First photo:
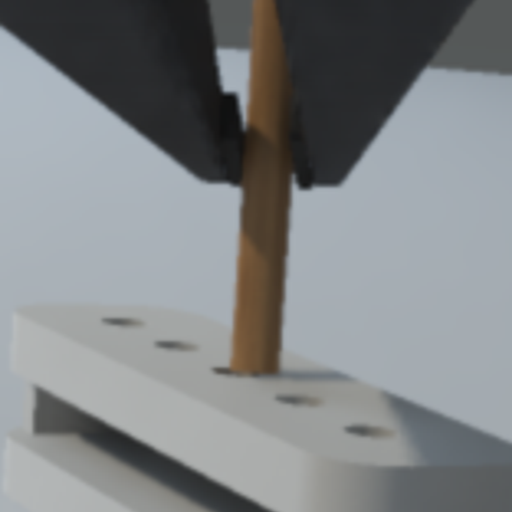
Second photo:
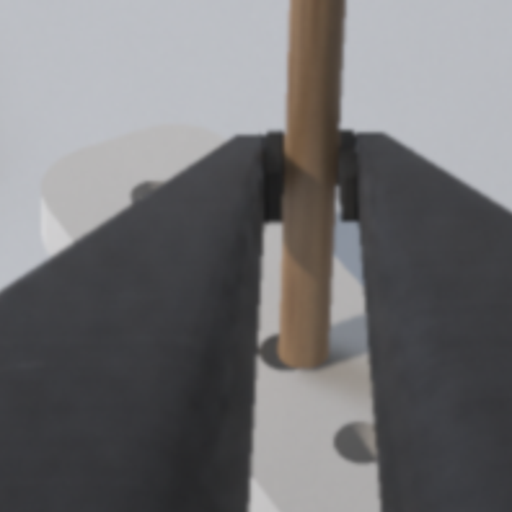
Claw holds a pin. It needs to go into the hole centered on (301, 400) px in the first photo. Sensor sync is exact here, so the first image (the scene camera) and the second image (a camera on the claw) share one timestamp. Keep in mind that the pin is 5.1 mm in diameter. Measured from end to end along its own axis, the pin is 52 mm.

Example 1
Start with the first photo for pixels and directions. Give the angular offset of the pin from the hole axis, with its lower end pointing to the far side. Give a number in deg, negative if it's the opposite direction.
-4.8

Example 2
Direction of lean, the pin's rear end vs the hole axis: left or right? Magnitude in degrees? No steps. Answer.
1.4° left

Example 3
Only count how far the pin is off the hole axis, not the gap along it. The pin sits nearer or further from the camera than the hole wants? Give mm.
Further, 11.8 mm.

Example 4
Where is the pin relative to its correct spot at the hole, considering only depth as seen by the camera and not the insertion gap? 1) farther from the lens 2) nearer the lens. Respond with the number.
1
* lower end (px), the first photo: [254, 370]
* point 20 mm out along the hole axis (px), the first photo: [320, 194]
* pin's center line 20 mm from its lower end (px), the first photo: [268, 171]
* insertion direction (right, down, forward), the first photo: [-0.10, 0.95, 0.29]
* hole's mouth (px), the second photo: [361, 442]
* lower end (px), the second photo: [303, 351]
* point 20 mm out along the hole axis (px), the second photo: [378, 288]
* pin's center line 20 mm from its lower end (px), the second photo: [310, 188]
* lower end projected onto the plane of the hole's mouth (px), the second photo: [303, 354]
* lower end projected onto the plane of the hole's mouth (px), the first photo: [254, 374]
